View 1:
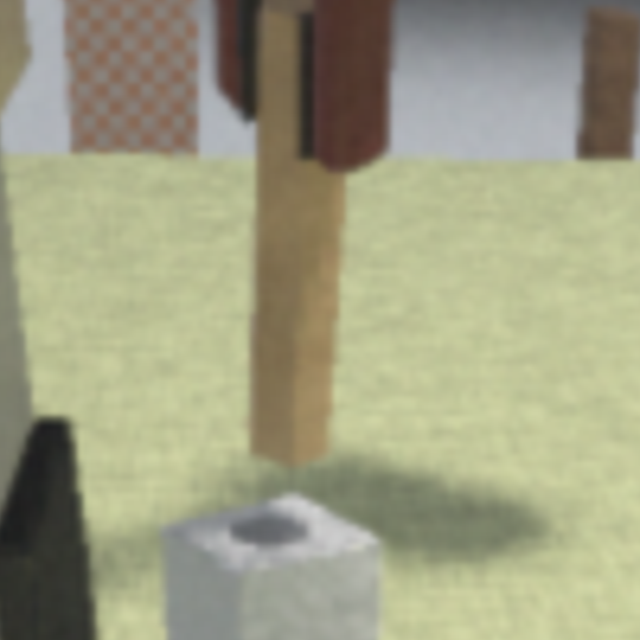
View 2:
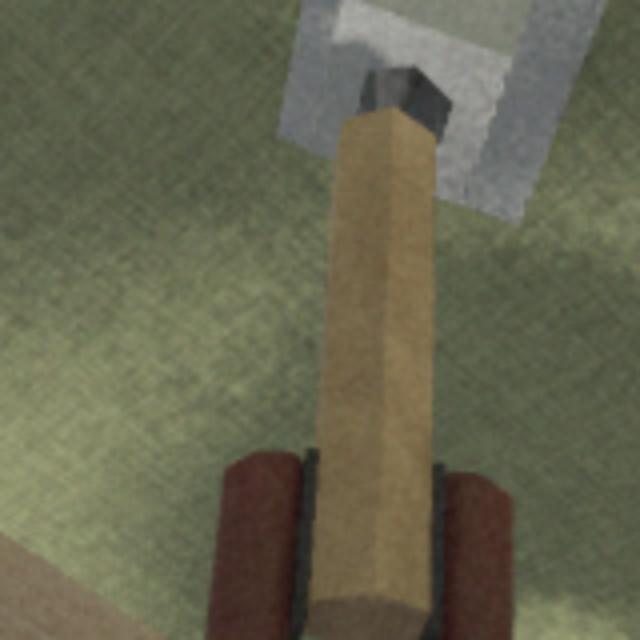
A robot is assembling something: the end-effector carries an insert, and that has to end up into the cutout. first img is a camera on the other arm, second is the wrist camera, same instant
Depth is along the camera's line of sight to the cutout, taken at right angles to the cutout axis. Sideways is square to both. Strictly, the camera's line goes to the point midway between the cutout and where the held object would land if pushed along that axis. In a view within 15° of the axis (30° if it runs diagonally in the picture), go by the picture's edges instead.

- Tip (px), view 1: (287, 442)
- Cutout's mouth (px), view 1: (270, 531)
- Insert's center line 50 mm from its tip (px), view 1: (306, 66)
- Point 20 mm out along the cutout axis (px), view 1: (269, 384)
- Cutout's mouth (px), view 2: (404, 108)
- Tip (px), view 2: (384, 147)
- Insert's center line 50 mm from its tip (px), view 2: (367, 549)
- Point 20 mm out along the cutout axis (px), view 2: (360, 210)
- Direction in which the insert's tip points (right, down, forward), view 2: [-0.03, -0.84, 0.54]
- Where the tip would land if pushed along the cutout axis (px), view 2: (409, 89)
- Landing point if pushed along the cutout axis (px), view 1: (288, 527)
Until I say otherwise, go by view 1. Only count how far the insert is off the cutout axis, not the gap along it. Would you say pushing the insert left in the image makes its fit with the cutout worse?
No
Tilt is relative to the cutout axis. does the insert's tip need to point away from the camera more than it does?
no
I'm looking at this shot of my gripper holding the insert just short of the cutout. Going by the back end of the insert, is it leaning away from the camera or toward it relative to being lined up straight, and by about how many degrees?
Toward the camera, 14.7°
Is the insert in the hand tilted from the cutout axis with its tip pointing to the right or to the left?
Left
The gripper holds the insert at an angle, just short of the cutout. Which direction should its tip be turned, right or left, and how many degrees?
Right, 2.4 degrees
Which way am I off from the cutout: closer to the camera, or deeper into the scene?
Deeper into the scene.
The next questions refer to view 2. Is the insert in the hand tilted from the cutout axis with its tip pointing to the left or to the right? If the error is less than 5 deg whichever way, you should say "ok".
Left
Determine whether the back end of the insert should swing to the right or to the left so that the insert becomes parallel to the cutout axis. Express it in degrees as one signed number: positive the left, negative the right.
14.2
